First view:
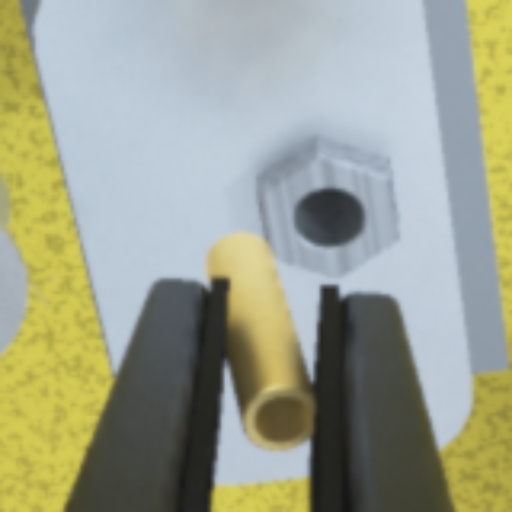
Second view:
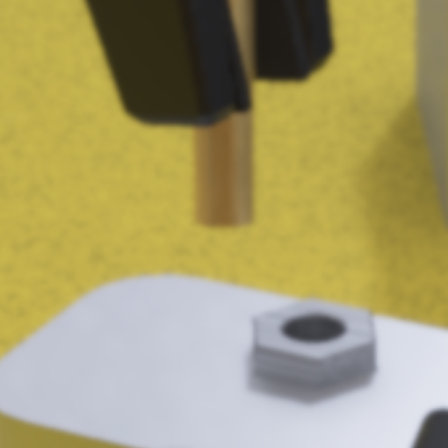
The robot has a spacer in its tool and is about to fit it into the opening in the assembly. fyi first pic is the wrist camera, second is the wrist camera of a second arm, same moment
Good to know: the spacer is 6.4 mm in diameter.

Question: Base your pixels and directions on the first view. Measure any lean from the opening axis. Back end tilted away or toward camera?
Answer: toward

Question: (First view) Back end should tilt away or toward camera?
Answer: away

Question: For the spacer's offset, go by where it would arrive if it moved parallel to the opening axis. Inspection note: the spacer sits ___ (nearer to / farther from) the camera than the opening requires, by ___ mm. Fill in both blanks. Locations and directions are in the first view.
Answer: Nearer to, 5 mm

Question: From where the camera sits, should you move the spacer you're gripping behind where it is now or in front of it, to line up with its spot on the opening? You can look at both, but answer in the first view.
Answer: Behind

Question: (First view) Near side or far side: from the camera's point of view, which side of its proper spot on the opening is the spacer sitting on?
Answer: Near side

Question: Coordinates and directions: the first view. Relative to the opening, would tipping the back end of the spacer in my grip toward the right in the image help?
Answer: No

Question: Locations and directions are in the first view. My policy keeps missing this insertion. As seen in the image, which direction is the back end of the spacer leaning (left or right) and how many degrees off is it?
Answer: Right, 8 degrees

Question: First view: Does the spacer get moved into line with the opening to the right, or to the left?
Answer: right
